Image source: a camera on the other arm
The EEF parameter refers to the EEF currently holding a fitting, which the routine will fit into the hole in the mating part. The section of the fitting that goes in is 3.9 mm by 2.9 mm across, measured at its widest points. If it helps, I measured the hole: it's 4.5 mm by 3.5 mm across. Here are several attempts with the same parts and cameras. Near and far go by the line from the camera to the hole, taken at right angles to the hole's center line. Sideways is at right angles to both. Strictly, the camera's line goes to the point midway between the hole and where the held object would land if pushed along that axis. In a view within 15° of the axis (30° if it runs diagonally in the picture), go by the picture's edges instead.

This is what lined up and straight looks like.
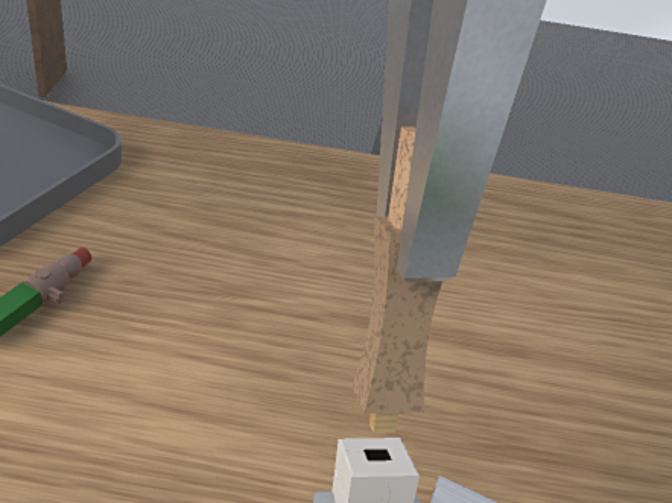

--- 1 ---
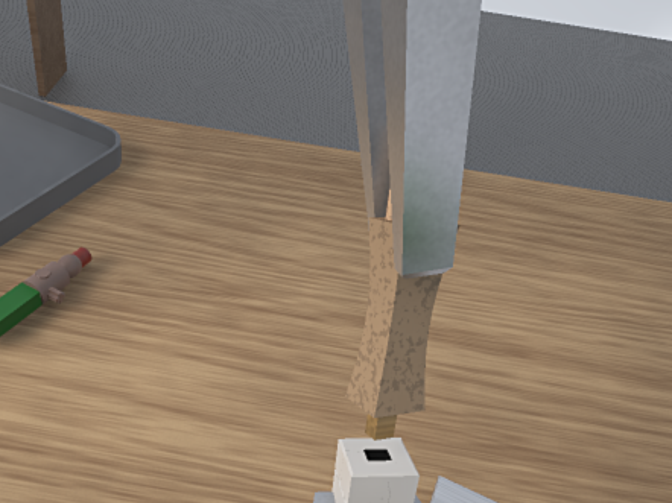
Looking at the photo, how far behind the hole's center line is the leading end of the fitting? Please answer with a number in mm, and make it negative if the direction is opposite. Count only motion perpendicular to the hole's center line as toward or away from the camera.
-2.2
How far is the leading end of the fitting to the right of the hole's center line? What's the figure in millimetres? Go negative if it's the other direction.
-0.3
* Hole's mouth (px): (377, 455)
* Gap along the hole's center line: 5.9 mm

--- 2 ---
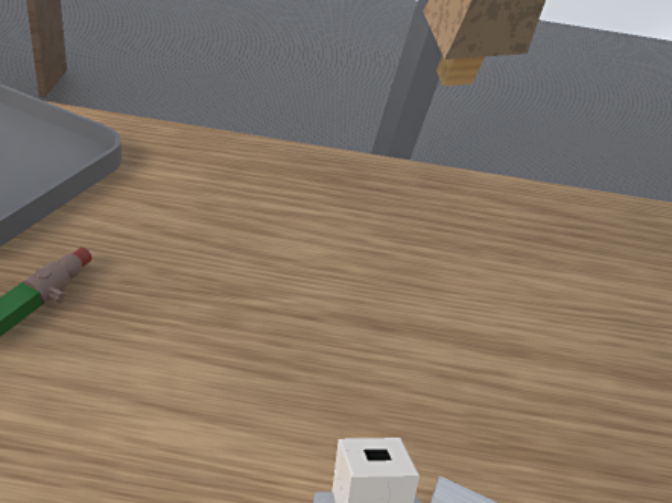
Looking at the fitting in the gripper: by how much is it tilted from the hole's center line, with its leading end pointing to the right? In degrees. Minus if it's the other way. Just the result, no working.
-12
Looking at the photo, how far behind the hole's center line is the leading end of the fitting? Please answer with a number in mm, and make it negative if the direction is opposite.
-0.8
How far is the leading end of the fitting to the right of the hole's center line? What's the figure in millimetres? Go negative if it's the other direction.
1.8
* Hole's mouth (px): (377, 455)
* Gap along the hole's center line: 62.3 mm

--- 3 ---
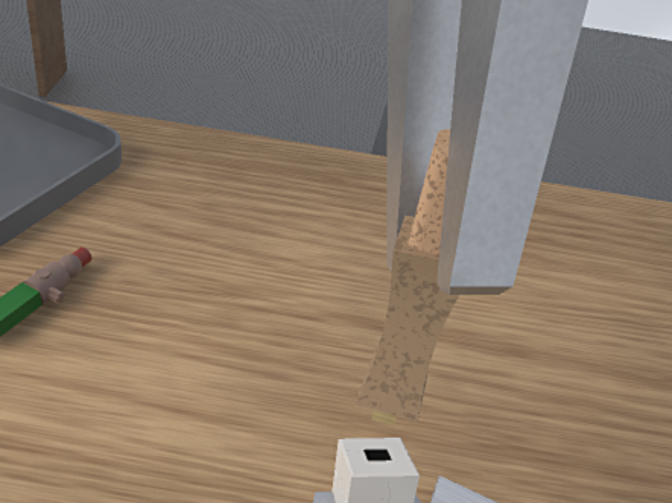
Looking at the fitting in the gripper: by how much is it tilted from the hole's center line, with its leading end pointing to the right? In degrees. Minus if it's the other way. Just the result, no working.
-5
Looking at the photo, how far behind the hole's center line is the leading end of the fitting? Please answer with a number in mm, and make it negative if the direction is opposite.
-0.2
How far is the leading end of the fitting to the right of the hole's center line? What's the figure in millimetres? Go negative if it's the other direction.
0.1
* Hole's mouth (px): (377, 455)
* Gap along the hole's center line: 8.5 mm

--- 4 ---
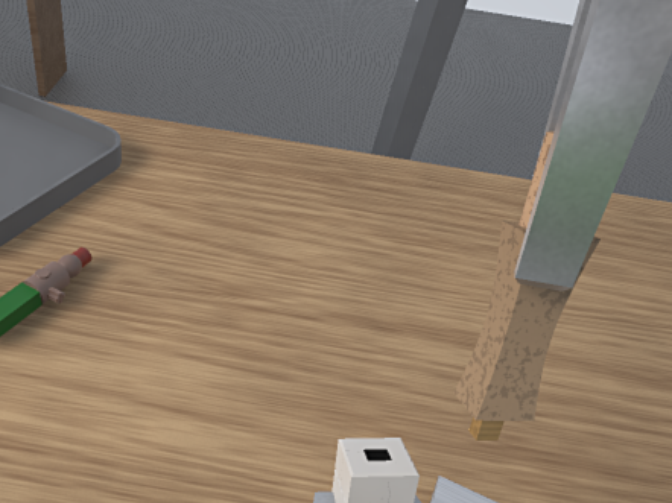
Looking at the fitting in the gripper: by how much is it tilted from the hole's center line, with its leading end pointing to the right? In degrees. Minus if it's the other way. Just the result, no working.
-2
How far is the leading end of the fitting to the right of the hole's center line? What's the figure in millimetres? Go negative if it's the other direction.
16.7
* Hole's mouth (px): (377, 455)
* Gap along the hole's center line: 5.5 mm

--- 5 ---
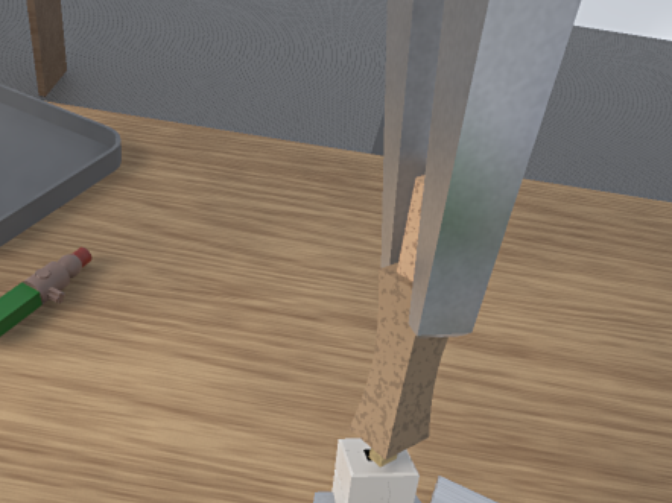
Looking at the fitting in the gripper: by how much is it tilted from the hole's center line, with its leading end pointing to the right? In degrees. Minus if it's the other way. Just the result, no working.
-3
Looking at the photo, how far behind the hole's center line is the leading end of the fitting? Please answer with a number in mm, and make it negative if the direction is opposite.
-2.8
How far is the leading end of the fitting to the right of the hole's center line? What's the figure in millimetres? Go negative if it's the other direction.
1.0
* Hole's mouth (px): (377, 455)
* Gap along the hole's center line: 1.6 mm

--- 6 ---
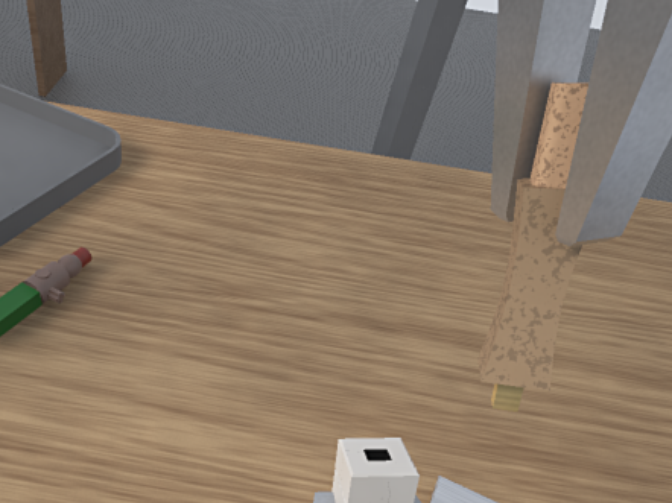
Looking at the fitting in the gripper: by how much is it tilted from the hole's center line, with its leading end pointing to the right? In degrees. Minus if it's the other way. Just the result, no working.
1
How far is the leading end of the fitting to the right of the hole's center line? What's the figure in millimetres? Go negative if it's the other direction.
18.7
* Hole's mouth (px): (377, 455)
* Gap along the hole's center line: 11.7 mm

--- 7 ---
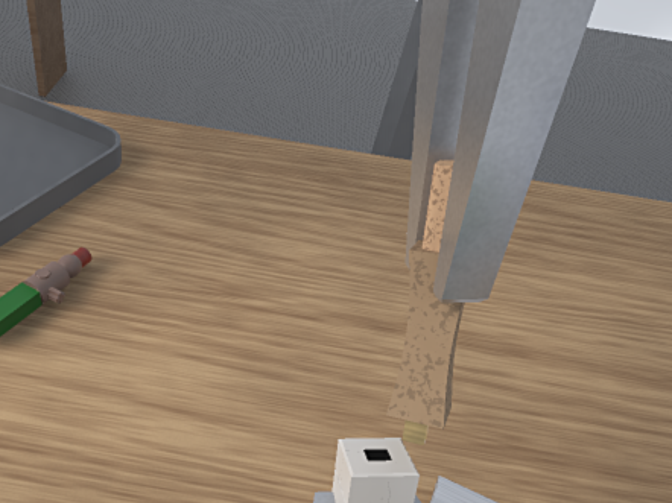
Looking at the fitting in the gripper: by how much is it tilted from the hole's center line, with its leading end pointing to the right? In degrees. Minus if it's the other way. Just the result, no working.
1
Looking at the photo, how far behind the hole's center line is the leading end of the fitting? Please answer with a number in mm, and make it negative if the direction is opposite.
6.9
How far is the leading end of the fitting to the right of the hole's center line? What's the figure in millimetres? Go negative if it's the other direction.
6.0
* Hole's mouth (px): (377, 455)
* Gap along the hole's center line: 0.3 mm
